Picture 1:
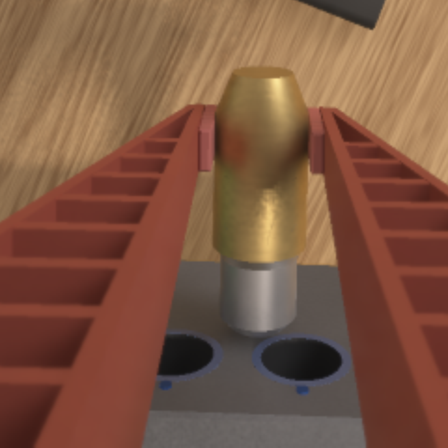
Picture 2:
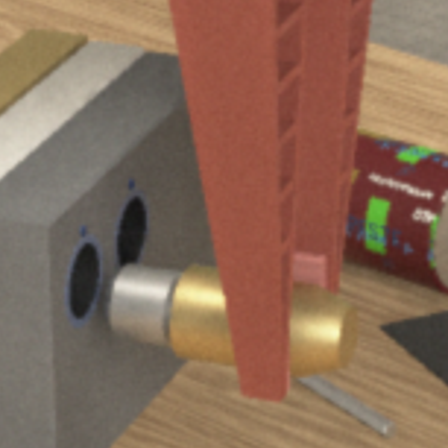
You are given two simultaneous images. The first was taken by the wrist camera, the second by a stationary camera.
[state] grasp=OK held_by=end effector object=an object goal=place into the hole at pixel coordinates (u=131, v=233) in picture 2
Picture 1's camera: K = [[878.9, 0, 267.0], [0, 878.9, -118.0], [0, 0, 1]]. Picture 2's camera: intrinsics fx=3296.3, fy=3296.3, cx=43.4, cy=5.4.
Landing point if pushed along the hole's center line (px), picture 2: [102, 297]
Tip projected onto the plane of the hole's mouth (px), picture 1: [257, 336]
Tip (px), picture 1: [257, 323]
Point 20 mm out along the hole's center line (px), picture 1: [176, 233]
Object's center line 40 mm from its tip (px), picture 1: [262, 92]
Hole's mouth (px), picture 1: [173, 354]

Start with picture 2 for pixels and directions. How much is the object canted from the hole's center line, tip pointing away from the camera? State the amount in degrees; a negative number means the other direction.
0

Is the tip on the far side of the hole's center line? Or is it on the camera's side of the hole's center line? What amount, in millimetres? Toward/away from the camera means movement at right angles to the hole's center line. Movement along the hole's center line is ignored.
Camera's side, 9.3 mm

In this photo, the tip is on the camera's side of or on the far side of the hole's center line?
Camera's side
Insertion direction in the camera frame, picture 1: [-0.02, 1.00, -0.01]
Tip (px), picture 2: [114, 299]
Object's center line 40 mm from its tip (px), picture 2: [328, 333]

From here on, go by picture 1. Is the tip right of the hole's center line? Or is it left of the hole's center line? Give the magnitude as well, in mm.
Right, 14.1 mm

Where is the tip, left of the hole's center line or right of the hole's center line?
Right
